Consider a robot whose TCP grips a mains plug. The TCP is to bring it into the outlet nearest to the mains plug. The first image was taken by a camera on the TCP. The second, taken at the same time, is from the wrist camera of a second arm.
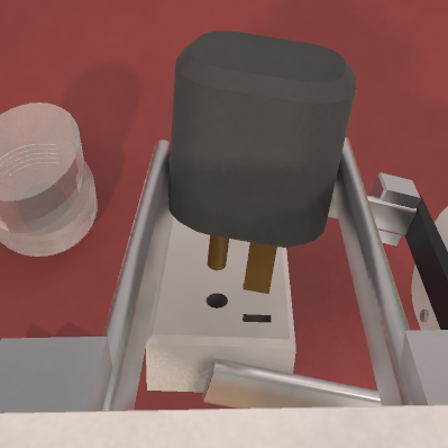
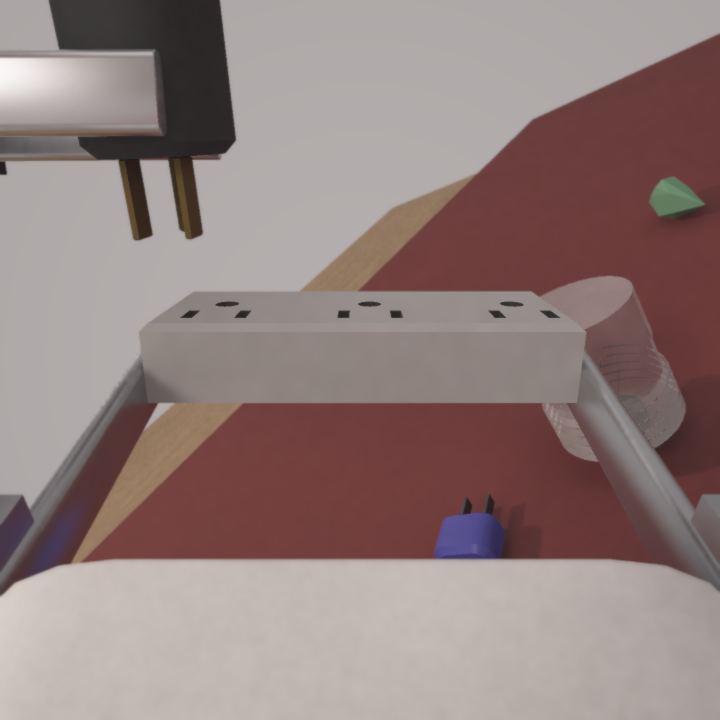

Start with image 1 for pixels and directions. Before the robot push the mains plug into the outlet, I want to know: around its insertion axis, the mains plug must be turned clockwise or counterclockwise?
Counterclockwise
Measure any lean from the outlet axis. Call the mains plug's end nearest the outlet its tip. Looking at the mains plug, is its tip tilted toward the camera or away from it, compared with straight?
away
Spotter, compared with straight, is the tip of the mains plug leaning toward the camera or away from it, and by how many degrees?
Away from the camera, 2°
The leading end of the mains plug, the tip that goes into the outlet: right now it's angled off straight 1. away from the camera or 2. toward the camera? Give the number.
1
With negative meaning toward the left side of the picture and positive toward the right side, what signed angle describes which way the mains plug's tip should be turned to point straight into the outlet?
+3°
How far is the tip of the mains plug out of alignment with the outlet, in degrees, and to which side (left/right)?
3 degrees, left
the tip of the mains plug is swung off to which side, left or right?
left
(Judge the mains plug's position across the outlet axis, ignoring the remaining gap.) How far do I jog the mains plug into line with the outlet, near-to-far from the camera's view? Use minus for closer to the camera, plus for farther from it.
+9.0 mm
